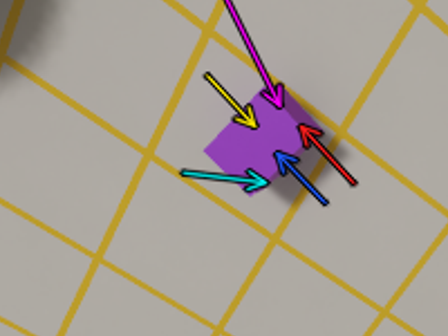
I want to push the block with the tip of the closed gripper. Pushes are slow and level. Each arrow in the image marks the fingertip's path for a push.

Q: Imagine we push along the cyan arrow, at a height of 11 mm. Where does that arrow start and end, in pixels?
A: From [183, 172] to [265, 182]

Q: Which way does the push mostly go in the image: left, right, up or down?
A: right

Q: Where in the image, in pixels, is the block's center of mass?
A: [265, 140]

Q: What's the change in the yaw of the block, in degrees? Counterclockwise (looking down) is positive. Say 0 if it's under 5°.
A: 21
